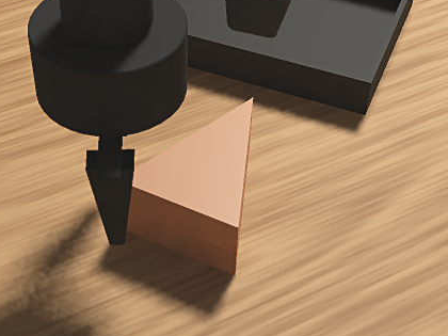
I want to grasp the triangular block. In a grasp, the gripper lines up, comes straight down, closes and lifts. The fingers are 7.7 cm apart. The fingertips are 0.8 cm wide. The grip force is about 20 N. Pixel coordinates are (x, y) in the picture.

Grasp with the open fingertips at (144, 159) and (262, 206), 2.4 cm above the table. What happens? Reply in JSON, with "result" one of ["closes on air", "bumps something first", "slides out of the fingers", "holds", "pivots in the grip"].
{"result": "holds"}
